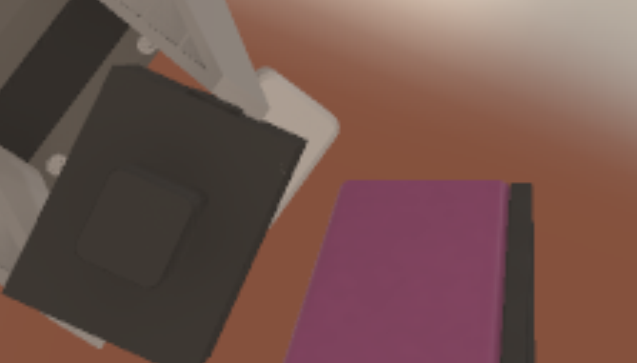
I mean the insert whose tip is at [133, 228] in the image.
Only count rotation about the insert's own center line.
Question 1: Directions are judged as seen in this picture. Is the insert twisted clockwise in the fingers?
no
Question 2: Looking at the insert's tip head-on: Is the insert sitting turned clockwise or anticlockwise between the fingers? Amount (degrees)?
anticlockwise, 11°
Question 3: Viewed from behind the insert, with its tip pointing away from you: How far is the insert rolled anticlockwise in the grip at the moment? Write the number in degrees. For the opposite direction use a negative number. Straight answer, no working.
-11
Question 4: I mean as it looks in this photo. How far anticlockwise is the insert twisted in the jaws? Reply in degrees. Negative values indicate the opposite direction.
11
